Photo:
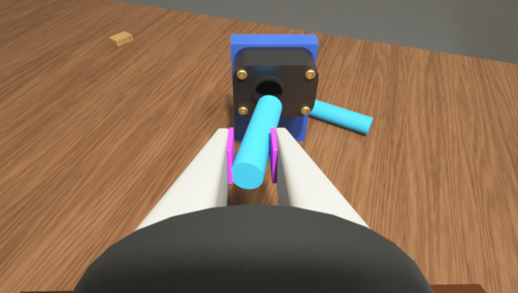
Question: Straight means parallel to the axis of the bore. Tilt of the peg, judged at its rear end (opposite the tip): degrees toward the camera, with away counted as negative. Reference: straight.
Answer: 10°
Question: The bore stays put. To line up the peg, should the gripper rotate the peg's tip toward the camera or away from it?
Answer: Rotate the tip 10° toward the camera.
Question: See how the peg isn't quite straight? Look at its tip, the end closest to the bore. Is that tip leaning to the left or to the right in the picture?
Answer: Right
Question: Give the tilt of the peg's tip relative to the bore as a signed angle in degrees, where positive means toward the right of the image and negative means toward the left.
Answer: +11°
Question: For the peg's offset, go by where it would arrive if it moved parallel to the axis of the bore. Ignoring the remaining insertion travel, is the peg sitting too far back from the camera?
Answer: Yes.
